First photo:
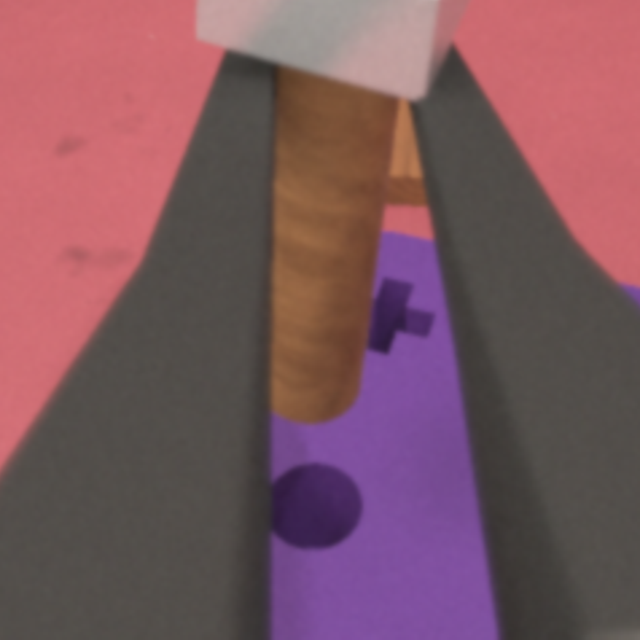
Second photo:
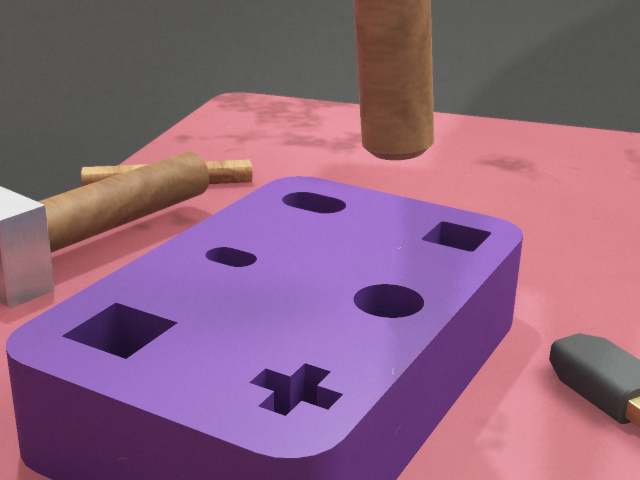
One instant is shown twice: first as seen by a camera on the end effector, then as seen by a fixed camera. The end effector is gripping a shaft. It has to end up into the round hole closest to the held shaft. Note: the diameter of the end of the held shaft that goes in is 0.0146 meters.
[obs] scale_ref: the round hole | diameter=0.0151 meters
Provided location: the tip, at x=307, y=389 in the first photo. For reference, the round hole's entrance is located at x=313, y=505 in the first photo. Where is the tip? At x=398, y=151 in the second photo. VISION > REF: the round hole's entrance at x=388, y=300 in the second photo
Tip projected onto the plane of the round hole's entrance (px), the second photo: x=389, y=293
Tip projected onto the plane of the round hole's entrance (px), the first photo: x=314, y=523
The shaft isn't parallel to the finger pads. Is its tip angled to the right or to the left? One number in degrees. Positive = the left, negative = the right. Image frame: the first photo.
5.6
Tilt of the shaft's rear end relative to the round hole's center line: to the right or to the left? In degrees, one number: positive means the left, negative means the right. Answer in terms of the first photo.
-5.6
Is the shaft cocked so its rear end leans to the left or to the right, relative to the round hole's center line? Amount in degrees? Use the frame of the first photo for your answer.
5.6° right
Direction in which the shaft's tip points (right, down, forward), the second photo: [0.07, 0.91, 0.41]
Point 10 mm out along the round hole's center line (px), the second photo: x=391, y=258
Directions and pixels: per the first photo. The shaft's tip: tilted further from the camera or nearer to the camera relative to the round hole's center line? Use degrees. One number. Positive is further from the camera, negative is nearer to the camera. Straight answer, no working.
-0.4
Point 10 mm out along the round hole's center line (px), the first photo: x=311, y=466
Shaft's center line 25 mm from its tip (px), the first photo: x=319, y=264
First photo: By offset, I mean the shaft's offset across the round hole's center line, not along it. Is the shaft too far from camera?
No
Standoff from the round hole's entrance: 32.5 mm
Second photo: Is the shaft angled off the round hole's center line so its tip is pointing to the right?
Yes
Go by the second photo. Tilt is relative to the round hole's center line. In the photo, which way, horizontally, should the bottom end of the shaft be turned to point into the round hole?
Left
